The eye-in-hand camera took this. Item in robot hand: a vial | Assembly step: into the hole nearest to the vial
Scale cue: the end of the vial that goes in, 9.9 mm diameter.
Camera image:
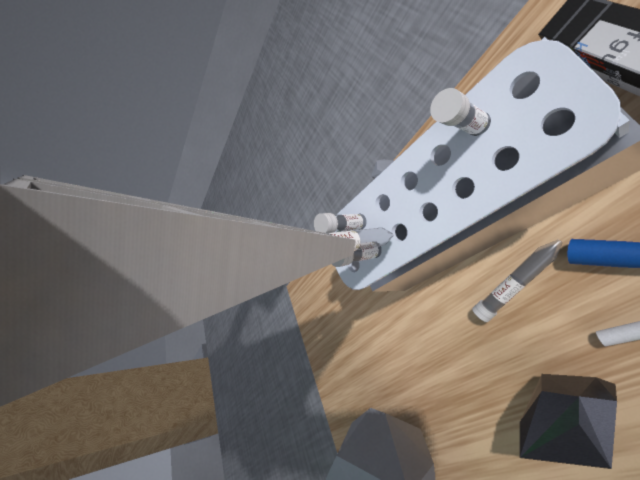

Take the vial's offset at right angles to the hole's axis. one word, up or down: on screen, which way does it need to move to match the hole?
up
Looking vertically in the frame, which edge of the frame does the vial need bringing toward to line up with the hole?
The top edge
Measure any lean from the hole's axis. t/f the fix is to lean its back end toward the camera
true
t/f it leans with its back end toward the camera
false
